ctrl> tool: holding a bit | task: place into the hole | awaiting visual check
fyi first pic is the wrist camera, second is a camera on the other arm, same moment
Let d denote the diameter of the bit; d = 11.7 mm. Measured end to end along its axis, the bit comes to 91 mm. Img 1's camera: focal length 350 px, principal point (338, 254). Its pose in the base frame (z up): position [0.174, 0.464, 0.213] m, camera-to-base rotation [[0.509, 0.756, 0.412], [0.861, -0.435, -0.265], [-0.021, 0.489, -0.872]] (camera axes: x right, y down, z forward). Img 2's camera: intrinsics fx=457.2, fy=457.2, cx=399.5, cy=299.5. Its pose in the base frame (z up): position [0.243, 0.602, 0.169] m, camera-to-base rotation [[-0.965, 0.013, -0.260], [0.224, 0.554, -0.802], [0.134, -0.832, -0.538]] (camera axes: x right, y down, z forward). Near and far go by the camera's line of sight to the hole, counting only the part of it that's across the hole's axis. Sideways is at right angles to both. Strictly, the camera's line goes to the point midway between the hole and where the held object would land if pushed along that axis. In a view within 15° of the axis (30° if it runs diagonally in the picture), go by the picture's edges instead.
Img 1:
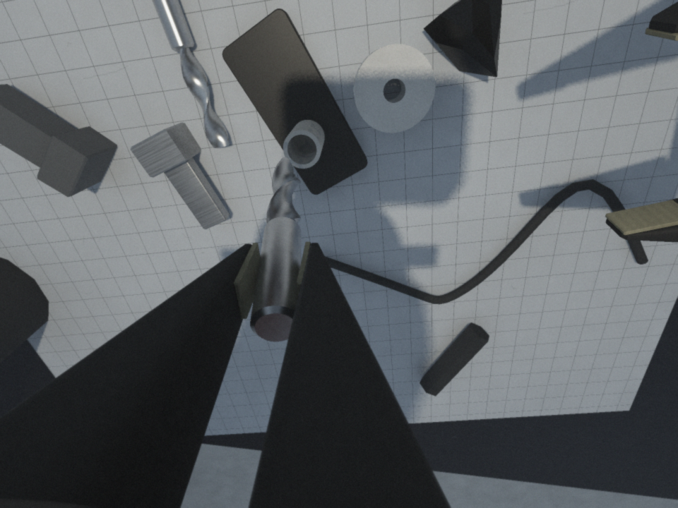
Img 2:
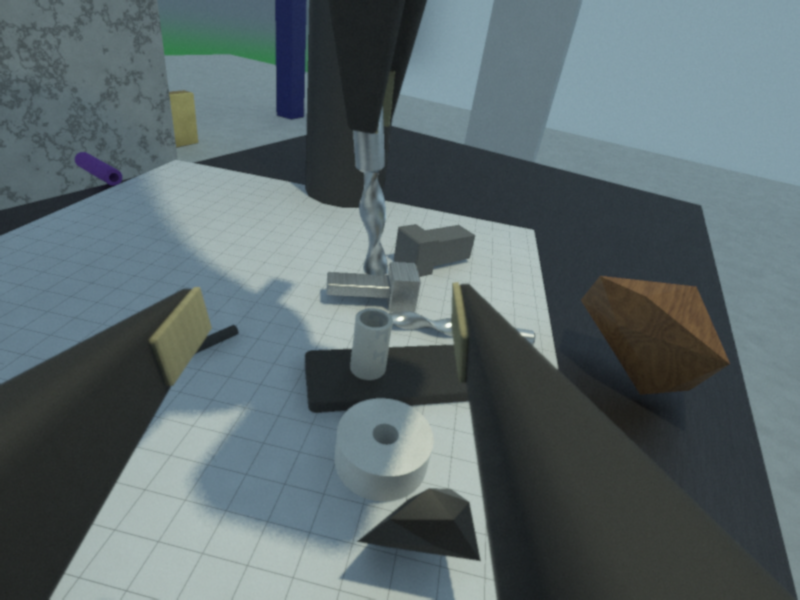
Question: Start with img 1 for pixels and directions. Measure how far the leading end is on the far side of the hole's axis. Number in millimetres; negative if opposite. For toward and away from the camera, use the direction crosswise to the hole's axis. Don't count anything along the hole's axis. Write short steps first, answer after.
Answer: Img 1: leading end at (287, 169), hole at (301, 149)
Img 2: leading end at (375, 272), hole at (374, 318)
Let g be the gap along the axis, d the offset away from img 1's camera, and s the offset to the right in img 1
s ≈ -1.7 mm
In img 1 it looks 10.4 mm out along the axis: 0.25 g + 0.97 d + 0.02 s = 10.4
In img 2 it looks 21.8 mm out along the axis: 0.82 g + 0.42 d - 0.4 s = 21.8
Solving: g = 23.3 mm, d = 4.7 mm
Answer: 4.7
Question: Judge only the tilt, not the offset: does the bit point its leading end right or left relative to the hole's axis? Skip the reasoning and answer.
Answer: left
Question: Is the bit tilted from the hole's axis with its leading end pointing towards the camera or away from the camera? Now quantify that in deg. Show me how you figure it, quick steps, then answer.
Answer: Leading end at (287, 169)
50 mm back along its center line: (282, 230)
If it were straight, that would be at (263, 214)
The difference has a component of 6.3 px away from the camera
At about 2.82 px/mm, that's 6.3 / 2.82 = 2.2 mm
Its rear end leans asin(2.2 / 50) = 3° that way, so its leading end points towards the camera
Answer: 3 degrees towards
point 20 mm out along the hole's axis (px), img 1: (296, 160)
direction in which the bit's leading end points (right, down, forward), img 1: [-0.09, -0.59, 0.81]
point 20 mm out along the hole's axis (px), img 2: (378, 284)
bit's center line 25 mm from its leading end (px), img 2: (373, 224)
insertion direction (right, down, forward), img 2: [-0.13, 0.83, 0.54]
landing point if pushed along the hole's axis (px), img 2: (370, 312)
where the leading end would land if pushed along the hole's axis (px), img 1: (294, 156)
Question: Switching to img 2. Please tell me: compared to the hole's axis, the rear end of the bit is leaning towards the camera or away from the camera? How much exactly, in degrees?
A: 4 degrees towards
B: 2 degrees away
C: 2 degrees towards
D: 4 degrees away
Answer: A
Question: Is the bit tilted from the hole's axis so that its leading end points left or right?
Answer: right
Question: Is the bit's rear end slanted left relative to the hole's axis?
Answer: yes
